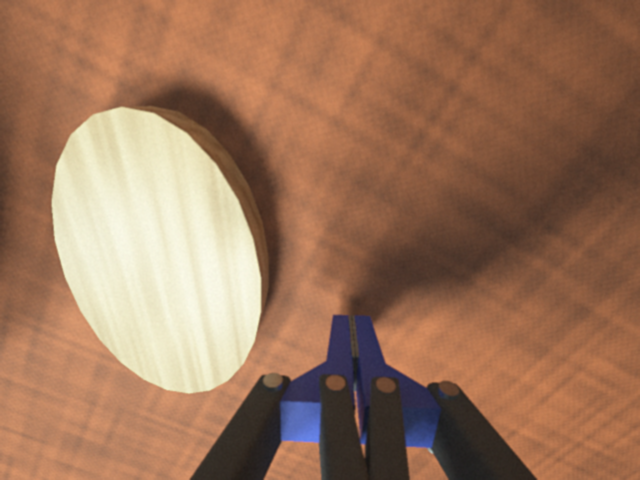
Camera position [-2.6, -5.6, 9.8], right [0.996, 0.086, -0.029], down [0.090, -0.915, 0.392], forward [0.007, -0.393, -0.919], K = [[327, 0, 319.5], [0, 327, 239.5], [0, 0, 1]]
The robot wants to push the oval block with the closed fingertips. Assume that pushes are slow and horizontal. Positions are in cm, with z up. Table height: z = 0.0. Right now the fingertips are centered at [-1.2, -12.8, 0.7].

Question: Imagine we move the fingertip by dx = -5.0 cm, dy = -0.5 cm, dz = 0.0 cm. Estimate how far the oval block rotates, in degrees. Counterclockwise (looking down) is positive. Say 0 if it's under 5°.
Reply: -24

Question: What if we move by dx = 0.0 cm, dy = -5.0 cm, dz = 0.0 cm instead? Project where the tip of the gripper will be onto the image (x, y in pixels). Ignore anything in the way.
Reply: [335, 431]
